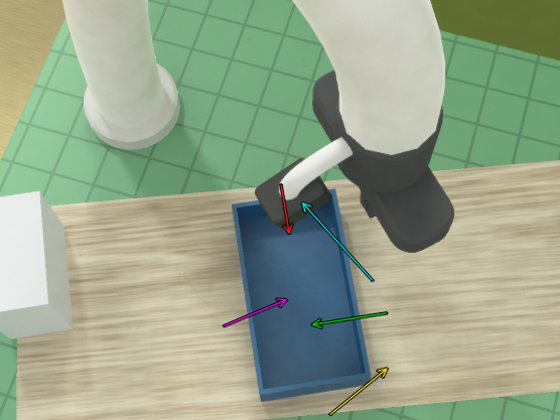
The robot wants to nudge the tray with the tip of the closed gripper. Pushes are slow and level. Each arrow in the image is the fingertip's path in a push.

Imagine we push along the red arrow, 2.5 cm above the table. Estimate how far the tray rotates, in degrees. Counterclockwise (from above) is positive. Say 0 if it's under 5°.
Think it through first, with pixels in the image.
The push goes from (281, 184) to (289, 233).
In the image, it goes mostly down.
The center of mass is at (298, 295).
The push's line passes through the center of mass.
Pushing down, through the center of mass, slides it with almost no turn.
Answer: 0
